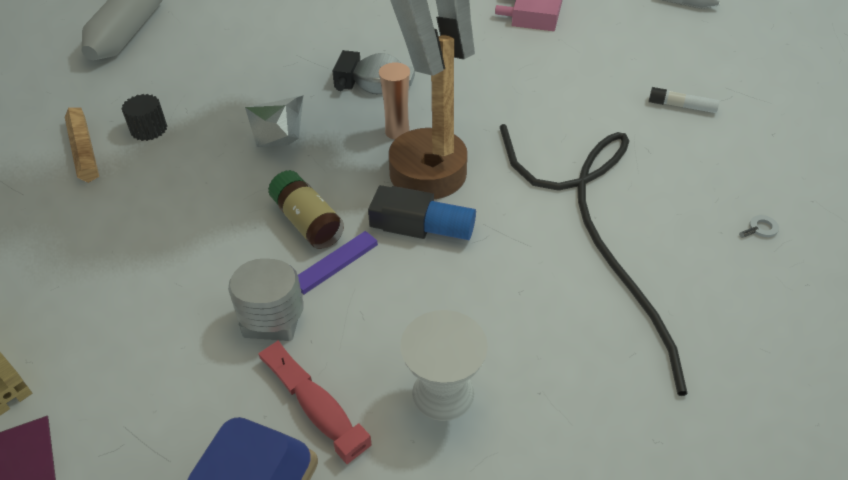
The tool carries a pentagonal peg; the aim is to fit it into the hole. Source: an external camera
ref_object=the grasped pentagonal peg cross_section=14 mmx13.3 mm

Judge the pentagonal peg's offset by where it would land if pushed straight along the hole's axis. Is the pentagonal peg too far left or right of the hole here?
right
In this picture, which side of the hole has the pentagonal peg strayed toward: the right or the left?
It has strayed toward the right.
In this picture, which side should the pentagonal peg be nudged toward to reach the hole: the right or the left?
It should be nudged toward the left.
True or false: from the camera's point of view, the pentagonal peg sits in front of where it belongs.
True
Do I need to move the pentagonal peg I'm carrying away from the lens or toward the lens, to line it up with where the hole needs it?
I need to move it away from the lens.
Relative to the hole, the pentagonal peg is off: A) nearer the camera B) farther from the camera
A
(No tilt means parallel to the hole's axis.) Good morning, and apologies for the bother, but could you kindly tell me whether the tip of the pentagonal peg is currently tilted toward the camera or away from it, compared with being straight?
Toward
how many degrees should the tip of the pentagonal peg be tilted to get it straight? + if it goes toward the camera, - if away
-21°
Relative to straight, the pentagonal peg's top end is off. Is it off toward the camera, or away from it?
away
